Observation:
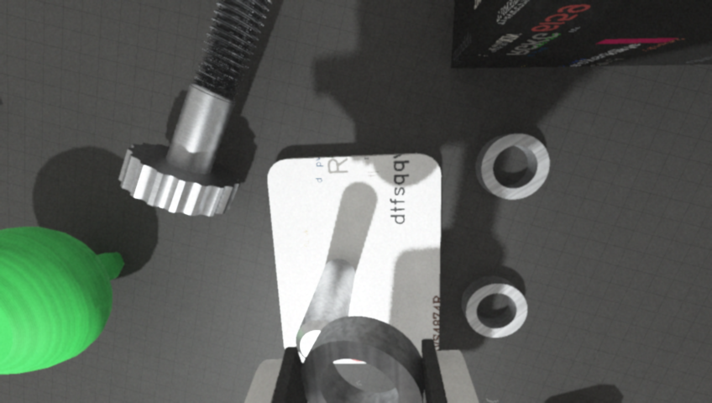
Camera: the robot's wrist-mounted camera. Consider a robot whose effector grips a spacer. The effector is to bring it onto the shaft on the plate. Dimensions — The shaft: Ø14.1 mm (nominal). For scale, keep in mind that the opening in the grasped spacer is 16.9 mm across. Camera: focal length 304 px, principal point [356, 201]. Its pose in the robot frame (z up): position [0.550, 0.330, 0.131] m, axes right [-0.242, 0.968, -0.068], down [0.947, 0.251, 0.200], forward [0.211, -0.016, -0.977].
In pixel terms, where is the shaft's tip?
[318, 347]
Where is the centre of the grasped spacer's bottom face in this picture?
[367, 363]
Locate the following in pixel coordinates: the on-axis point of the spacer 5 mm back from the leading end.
[361, 381]
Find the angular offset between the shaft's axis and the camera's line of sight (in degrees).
38 degrees
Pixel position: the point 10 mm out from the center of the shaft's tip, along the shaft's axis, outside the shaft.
[310, 373]
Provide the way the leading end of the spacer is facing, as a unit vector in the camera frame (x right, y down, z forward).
[0.27, -0.29, 0.92]
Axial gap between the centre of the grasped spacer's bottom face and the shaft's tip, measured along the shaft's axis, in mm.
14.0 mm
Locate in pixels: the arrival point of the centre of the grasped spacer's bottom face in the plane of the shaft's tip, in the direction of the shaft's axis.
[369, 326]
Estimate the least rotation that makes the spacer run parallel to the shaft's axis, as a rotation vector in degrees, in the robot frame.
[-10, -9, 0]
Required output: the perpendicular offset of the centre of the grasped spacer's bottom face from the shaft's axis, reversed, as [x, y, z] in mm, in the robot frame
[10.4, -12.0, 0.0]
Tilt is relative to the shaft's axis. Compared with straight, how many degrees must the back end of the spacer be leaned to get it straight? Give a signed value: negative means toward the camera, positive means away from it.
-8°
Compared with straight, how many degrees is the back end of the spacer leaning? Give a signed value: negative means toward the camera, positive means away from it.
+8°
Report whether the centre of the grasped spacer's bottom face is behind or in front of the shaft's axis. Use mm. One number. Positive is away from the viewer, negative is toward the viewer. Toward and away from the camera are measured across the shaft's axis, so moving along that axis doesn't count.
-9.3
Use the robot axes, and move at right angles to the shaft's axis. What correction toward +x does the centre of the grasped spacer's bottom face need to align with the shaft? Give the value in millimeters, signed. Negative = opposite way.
10.4
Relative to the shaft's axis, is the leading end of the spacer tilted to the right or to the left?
Right
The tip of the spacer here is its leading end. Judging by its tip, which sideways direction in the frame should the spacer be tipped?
Left
